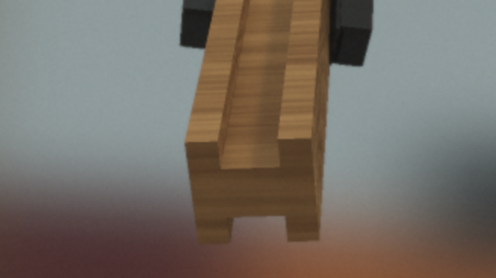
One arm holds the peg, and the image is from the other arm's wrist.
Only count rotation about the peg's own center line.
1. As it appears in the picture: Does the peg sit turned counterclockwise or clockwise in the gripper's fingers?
Counterclockwise
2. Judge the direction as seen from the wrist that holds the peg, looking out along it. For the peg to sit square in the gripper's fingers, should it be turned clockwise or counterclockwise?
Counterclockwise
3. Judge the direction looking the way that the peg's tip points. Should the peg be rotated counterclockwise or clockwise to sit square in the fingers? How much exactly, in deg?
11.6° counterclockwise
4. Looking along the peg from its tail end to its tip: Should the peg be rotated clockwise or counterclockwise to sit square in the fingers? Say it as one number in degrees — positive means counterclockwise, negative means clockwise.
11.6
